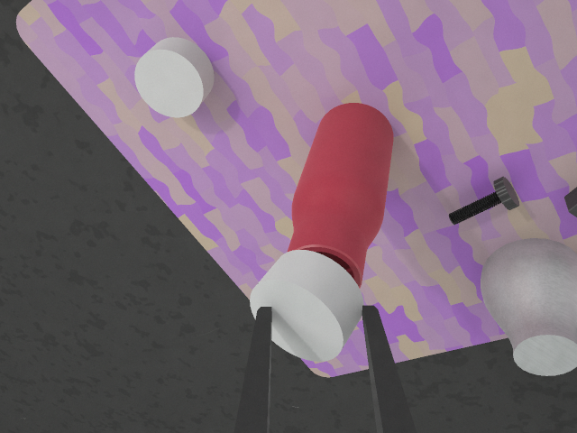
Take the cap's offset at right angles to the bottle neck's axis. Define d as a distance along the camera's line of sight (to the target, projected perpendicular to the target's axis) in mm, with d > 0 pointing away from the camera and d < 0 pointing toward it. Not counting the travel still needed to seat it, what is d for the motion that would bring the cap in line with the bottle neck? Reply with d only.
1.8
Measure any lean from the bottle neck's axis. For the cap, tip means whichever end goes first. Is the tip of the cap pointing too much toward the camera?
Yes
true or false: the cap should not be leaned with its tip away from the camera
false
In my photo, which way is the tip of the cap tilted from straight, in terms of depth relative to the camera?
Toward the camera
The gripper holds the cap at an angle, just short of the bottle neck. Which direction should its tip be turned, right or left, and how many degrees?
Left, 17.1 degrees
